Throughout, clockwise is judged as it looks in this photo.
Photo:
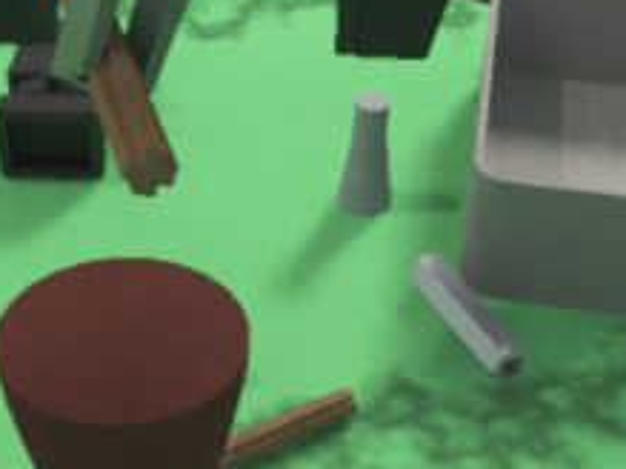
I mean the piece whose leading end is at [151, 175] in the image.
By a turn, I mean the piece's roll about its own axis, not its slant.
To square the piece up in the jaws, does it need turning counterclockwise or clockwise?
clockwise
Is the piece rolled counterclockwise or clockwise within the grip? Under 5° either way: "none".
counterclockwise
